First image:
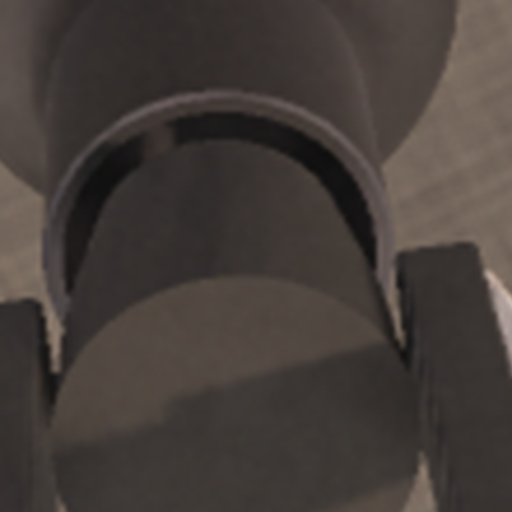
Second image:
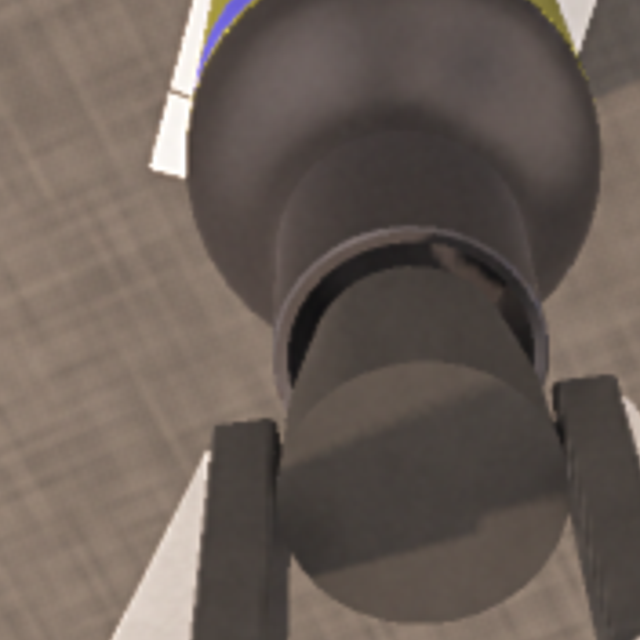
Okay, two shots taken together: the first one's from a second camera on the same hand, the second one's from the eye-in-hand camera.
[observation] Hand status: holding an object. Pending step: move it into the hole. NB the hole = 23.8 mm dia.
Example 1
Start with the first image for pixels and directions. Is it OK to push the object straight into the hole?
Yes. It's lined up and straight, so push it straight in.
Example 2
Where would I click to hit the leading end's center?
(219, 257)
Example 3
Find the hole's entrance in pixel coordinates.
(219, 257)
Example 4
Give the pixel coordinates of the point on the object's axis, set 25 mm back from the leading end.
(234, 418)
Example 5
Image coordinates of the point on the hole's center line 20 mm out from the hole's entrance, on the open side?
(231, 383)
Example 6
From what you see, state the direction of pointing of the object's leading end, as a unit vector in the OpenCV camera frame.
[-0.06, -0.45, 0.89]
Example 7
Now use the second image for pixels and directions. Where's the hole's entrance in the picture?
(411, 358)
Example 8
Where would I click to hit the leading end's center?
(411, 360)
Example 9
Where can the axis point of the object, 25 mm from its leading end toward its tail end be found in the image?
(422, 477)
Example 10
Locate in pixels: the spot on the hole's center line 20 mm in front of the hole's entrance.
(419, 450)
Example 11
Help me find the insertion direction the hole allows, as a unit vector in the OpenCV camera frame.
[-0.05, -0.43, 0.90]
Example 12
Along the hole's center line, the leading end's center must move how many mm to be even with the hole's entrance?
0 mm
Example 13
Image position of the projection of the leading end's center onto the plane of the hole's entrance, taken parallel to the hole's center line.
(411, 359)
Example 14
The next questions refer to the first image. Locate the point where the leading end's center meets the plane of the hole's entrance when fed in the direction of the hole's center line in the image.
(219, 256)
